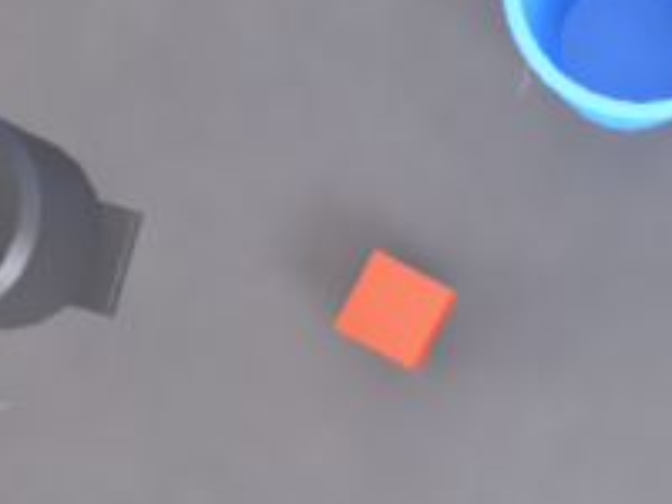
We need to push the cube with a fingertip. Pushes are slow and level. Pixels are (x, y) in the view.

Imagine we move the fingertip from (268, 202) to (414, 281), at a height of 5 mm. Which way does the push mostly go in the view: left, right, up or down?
right

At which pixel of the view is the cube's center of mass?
(397, 310)

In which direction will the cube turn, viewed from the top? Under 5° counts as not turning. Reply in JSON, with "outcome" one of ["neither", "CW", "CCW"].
{"outcome": "CW"}
